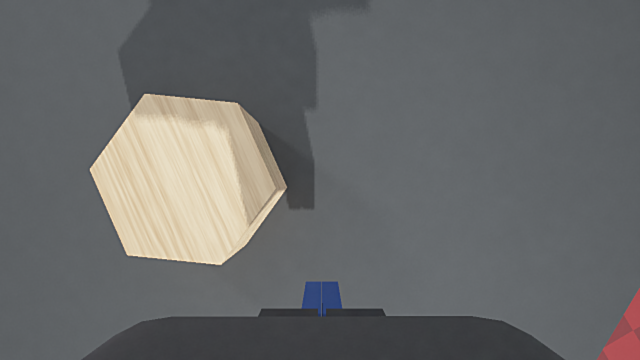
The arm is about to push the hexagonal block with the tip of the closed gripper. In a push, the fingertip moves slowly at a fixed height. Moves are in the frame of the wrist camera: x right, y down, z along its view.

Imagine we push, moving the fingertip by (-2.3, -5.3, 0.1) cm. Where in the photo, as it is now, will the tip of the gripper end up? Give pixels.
(263, 171)

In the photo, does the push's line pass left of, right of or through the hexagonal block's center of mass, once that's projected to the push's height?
Right of it

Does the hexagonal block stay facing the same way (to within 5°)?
No
